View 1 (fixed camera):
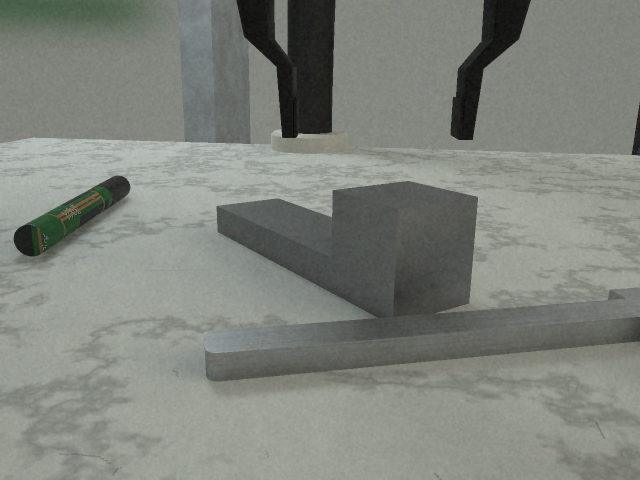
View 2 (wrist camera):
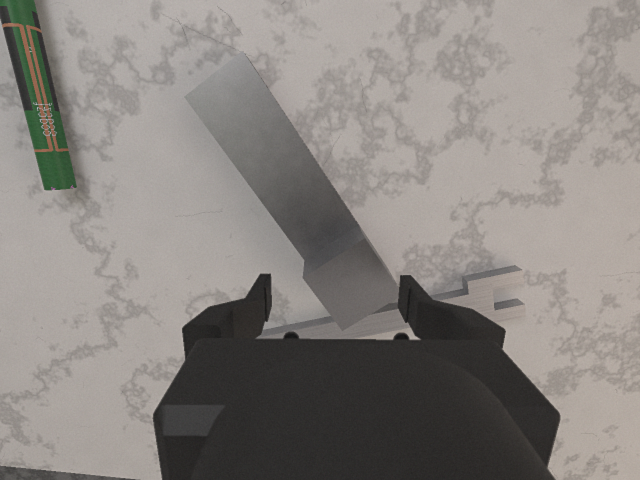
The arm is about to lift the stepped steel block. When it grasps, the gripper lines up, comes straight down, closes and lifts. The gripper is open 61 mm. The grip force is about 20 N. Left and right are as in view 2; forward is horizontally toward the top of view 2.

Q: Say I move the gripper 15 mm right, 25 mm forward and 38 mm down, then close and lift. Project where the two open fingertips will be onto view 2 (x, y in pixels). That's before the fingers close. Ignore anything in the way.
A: [305, 221] and [412, 222]

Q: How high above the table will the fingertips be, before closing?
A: 26 mm

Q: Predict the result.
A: It slips out as the fingers close.

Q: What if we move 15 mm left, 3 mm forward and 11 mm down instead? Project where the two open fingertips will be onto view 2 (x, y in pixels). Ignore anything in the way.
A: [244, 276] and [364, 277]

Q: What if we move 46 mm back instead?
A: [275, 371] and [392, 372]
